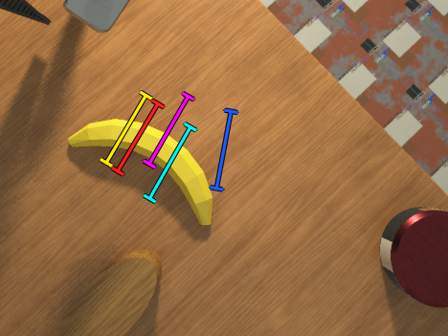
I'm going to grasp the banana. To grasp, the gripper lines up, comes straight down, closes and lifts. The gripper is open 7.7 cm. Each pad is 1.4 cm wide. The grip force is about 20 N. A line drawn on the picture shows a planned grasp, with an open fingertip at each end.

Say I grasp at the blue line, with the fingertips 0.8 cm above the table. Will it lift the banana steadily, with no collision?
No.
